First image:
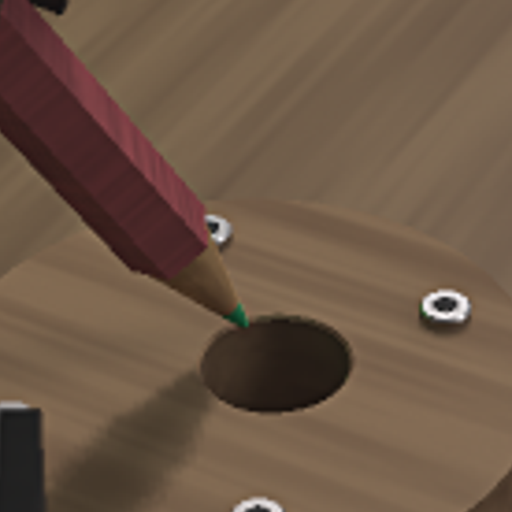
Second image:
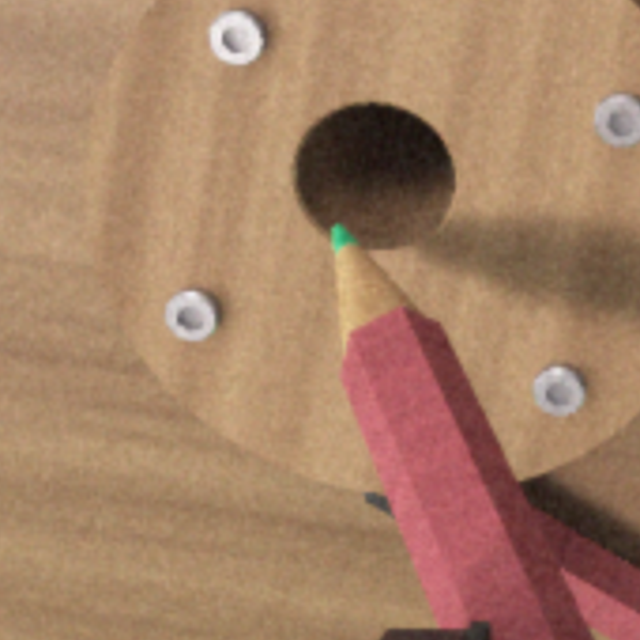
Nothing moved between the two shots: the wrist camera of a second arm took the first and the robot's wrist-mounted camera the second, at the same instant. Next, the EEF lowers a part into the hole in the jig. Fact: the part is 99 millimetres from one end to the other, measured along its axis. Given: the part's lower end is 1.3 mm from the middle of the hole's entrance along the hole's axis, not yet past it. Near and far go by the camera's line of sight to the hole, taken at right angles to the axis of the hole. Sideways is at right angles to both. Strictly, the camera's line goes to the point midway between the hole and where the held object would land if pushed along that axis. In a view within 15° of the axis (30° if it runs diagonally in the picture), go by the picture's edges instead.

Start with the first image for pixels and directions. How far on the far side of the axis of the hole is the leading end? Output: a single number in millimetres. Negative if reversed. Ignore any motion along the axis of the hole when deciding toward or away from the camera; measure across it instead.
5.1
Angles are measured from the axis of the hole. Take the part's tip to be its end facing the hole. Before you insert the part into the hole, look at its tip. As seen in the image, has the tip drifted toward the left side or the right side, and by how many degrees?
The right side, 22.6 degrees
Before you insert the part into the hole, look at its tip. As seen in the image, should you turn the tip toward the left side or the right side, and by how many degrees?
The left side, 22.6 degrees
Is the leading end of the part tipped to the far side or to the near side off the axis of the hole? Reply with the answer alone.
far side
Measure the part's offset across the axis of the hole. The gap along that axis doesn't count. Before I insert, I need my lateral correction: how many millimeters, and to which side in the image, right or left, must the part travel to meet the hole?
2.9 mm, right
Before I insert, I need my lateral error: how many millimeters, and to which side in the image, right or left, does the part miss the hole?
2.9 mm, left
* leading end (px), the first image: (244, 324)
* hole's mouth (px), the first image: (274, 362)
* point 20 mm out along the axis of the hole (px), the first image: (264, 204)
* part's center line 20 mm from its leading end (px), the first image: (159, 229)
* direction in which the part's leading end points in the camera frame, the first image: [0.48, 0.54, 0.69]
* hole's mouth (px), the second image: (375, 179)
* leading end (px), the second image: (337, 228)
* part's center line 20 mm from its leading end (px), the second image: (397, 364)
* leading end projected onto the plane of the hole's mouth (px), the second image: (340, 222)
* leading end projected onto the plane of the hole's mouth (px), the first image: (244, 333)
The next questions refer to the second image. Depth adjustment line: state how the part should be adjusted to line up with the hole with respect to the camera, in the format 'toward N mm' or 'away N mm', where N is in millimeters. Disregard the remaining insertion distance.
toward 5.8 mm
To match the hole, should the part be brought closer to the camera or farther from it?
Closer
